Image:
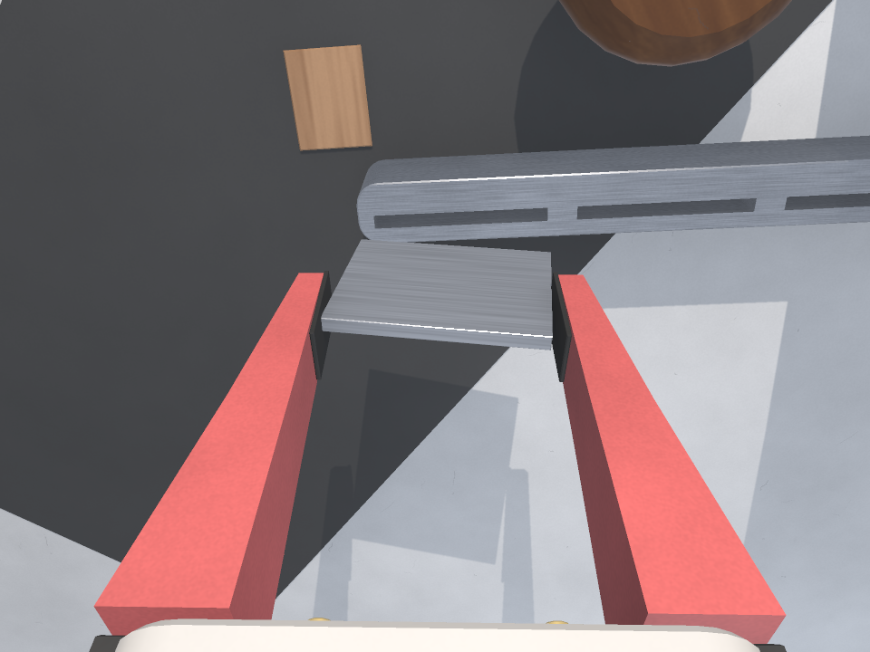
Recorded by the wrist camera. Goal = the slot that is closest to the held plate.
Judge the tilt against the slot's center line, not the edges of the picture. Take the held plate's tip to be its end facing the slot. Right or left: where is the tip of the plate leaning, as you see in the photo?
right
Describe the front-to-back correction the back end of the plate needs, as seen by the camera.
Leaning toward the camera
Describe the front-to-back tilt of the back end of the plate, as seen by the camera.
Leaning away from the camera
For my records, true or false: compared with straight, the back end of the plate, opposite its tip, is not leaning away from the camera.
False
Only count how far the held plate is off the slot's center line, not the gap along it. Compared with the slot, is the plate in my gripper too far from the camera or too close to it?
It's too far from the camera.
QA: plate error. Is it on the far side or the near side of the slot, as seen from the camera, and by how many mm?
Far side, 1.4 mm
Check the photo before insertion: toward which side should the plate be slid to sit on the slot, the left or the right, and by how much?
The right, 2.4 mm
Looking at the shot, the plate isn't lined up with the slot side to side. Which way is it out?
Left
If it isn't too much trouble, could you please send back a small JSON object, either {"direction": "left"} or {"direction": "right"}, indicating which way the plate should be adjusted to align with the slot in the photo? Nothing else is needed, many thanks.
{"direction": "right"}
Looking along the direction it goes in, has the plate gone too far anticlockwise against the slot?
No
